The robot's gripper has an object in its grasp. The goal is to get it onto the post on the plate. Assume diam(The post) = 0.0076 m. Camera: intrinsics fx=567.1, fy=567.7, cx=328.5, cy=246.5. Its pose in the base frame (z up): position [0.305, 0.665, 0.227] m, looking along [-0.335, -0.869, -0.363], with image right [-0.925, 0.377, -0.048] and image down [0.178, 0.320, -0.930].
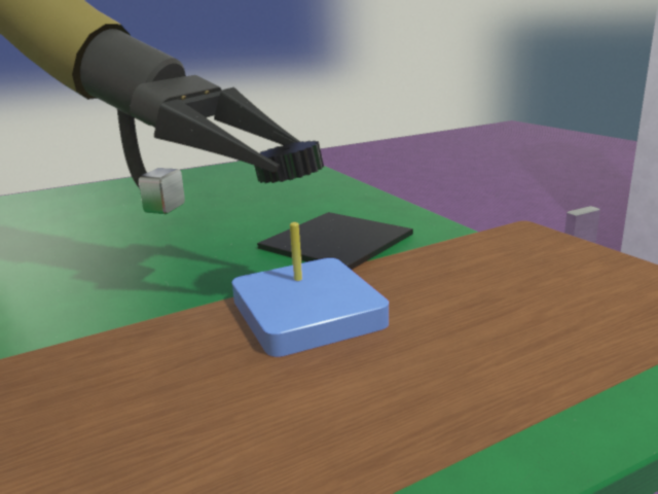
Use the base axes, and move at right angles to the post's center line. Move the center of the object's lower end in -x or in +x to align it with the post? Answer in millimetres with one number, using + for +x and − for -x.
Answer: 0.6
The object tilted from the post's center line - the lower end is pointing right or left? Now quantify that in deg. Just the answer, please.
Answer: right, 9.1°
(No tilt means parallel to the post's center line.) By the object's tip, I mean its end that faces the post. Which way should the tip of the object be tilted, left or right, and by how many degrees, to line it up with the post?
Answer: Left, 9.1 degrees
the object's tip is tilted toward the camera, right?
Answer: yes
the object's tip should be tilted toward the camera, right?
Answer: no
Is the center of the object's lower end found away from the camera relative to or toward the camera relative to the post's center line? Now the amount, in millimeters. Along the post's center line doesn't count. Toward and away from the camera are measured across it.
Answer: Hard to tell from this view: somewhere between 6.0 mm toward and 6.0 mm away. A closer look or another angle would help.
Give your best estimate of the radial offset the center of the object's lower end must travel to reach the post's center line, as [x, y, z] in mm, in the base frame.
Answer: [0.6, -0.3, 0.0]
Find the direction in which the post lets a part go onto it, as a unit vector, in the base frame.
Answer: [0.00, 0.00, -1.00]
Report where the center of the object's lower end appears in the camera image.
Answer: [291, 173]
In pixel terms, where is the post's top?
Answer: [294, 223]
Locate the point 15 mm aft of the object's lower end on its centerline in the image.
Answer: [286, 155]
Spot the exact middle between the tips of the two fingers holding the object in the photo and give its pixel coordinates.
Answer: [293, 159]
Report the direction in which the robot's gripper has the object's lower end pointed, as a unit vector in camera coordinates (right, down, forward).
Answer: [0.21, 0.92, 0.32]
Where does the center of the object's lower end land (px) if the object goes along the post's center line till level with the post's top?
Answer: [294, 223]
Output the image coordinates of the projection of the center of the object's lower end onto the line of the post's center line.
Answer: [290, 173]
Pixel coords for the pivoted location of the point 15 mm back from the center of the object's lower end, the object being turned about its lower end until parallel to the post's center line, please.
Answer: [289, 155]
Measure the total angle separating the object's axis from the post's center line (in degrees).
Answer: 9.5°
